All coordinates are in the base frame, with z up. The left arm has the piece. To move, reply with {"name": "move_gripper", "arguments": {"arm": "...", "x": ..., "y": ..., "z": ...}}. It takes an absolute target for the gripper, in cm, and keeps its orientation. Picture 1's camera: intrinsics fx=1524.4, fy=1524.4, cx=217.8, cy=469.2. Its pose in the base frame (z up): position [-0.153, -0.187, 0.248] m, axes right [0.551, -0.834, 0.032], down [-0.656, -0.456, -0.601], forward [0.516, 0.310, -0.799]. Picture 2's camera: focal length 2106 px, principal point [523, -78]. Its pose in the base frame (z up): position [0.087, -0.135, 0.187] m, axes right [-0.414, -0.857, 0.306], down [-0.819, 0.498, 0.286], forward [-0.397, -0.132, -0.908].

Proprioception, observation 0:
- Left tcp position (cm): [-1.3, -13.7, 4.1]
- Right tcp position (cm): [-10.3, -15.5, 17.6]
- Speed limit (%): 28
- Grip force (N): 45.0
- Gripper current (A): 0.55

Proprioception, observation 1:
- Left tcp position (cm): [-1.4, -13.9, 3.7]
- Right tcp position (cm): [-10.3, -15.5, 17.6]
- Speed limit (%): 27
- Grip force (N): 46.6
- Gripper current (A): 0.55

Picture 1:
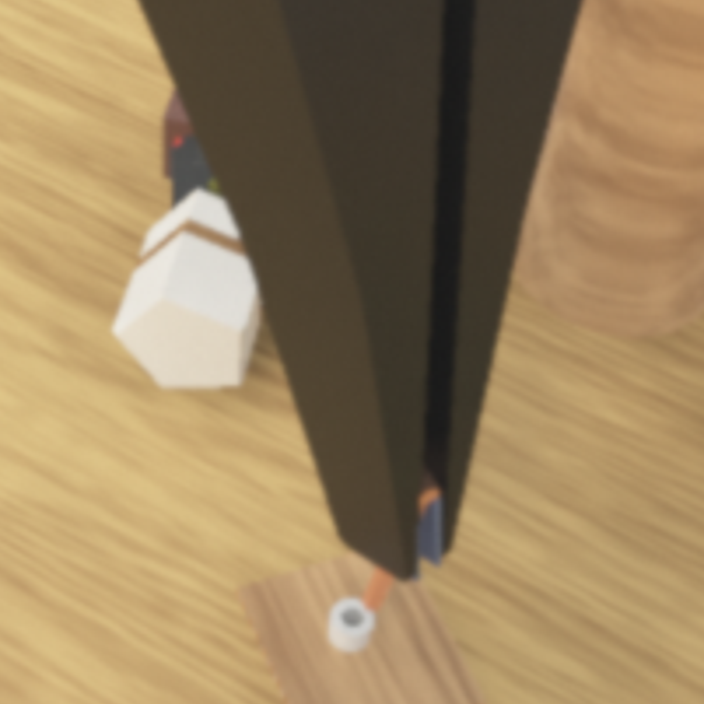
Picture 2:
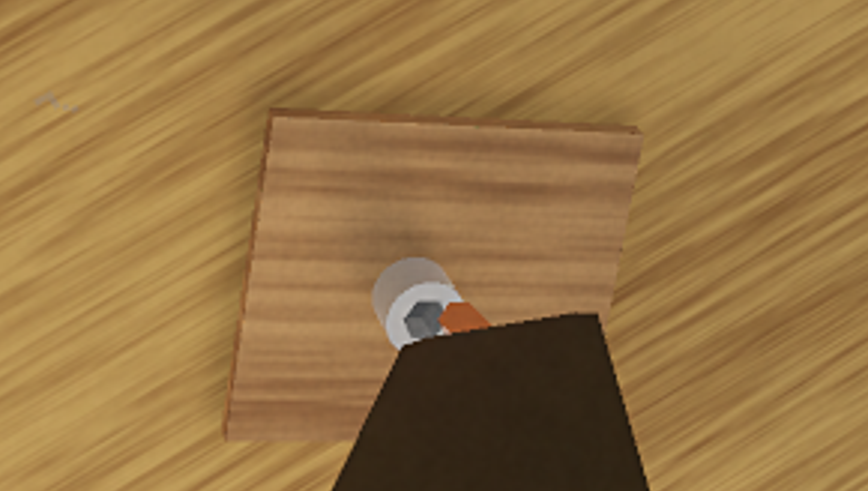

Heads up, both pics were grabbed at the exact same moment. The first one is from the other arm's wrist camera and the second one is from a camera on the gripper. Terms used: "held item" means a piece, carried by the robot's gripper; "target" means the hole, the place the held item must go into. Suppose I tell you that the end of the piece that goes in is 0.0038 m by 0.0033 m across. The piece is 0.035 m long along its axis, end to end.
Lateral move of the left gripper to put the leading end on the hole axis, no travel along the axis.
{"name": "move_gripper", "arguments": {"arm": "left", "x": -1.5, "y": -13.7, "z": 3.7}}
